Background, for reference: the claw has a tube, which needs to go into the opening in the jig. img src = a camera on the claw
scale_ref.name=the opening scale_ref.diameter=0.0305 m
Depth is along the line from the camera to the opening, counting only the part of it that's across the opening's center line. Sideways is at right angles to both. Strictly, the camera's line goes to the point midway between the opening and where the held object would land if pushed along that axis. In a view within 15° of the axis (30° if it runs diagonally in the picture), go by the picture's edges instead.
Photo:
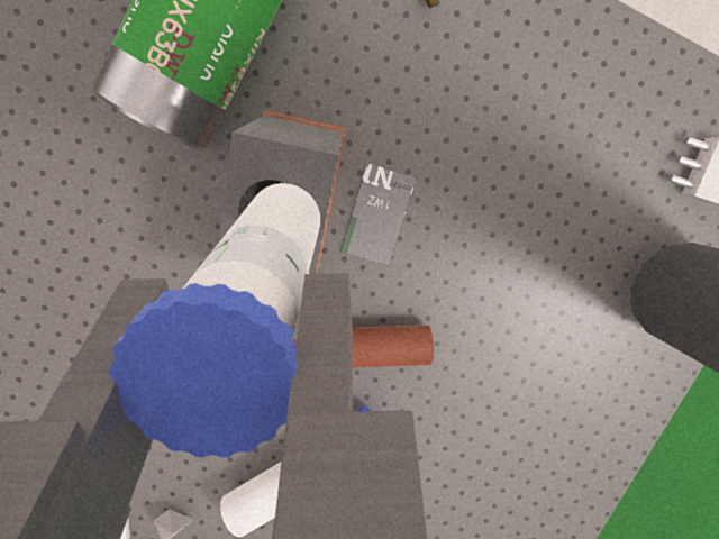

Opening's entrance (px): (272, 213)
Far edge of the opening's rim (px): (257, 240)
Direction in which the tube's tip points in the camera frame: [0.00, -0.37, 0.93]
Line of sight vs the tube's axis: 18°
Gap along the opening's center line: 22.3 mm
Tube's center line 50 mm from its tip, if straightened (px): (263, 262)
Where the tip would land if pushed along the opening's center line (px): (291, 204)
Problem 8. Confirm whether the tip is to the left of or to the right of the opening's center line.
Right
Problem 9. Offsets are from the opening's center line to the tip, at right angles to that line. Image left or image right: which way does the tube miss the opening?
Image right
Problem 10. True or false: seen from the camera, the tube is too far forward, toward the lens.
True
